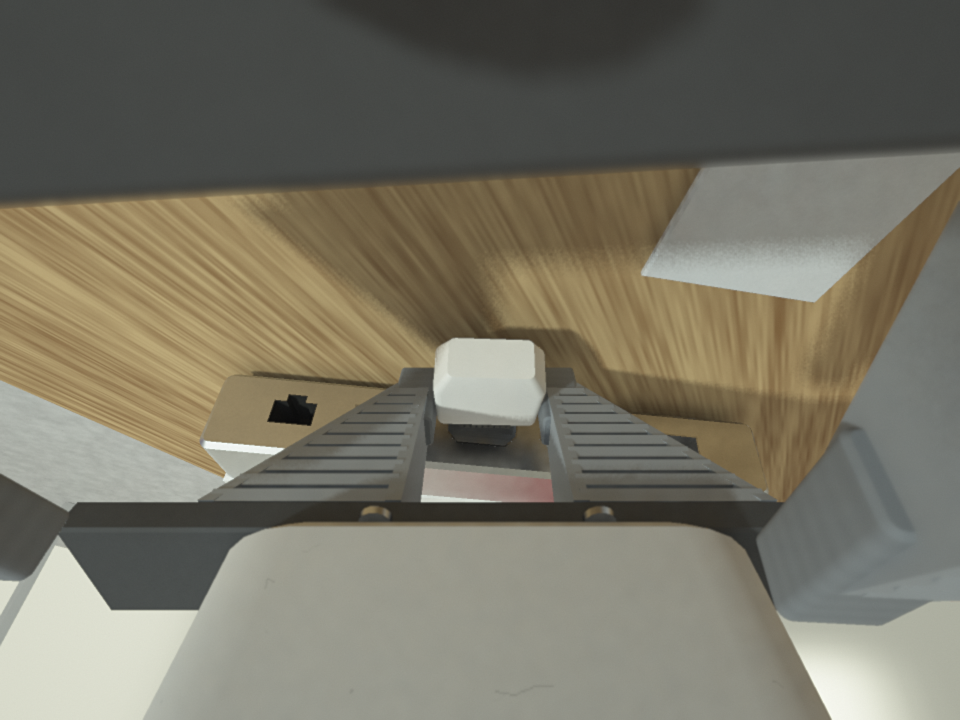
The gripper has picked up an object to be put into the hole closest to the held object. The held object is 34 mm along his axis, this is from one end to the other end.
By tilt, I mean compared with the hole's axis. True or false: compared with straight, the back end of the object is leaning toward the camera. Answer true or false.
true
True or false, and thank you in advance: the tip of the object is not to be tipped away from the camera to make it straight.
True
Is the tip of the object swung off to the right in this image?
Yes.
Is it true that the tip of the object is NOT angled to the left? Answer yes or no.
yes
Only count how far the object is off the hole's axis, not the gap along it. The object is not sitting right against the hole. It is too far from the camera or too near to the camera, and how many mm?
Too far from the camera, by 1 mm.
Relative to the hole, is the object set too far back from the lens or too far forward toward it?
Too far back from the lens, 1 mm.
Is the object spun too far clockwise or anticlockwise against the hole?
anticlockwise
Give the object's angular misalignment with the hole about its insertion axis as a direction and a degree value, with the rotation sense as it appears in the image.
anticlockwise 3 deg
